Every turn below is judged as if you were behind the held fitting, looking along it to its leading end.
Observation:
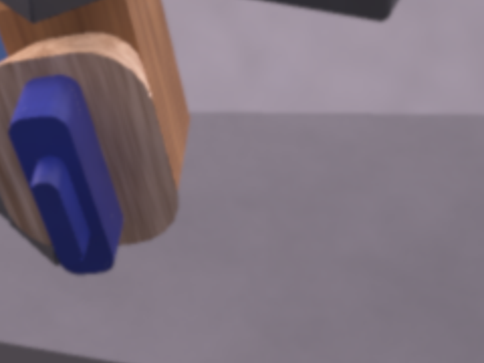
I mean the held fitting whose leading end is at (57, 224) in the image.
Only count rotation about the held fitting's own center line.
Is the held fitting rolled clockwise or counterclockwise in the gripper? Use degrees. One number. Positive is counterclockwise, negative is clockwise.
-12.7
